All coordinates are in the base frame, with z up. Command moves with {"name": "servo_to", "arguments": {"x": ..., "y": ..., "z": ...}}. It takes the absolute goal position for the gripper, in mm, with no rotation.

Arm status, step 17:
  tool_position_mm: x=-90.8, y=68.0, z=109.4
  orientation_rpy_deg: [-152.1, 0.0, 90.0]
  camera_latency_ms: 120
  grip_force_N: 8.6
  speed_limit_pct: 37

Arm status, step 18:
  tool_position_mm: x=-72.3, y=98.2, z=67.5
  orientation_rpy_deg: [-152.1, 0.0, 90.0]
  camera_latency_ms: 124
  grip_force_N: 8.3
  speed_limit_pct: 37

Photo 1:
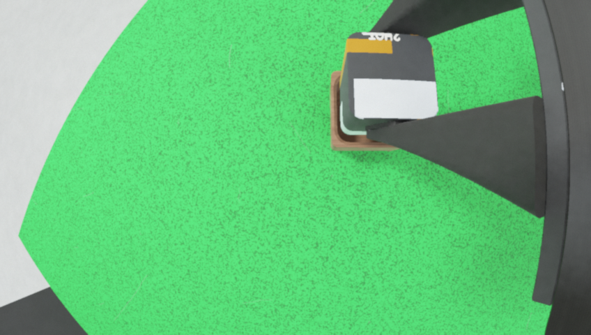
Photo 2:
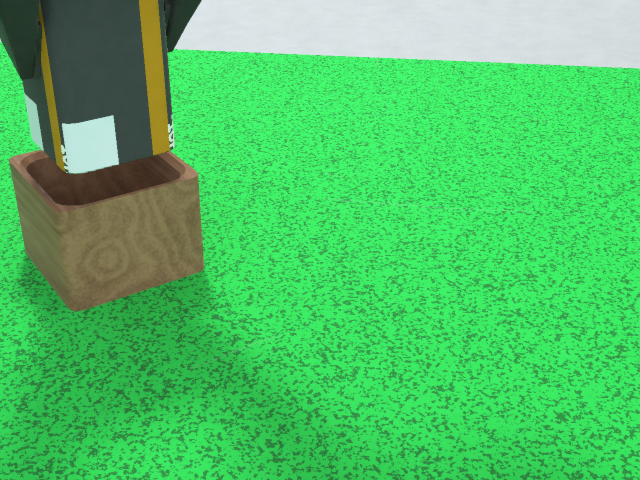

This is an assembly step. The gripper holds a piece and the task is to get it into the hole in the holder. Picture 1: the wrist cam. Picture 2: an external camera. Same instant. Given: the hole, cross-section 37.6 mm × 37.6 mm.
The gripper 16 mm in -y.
{"name": "servo_to", "arguments": {"x": -72.3, "y": 82.2, "z": 67.5}}
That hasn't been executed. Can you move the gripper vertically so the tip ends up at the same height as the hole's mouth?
{"name": "servo_to", "arguments": {"x": -72.3, "y": 98.2, "z": 60.3}}
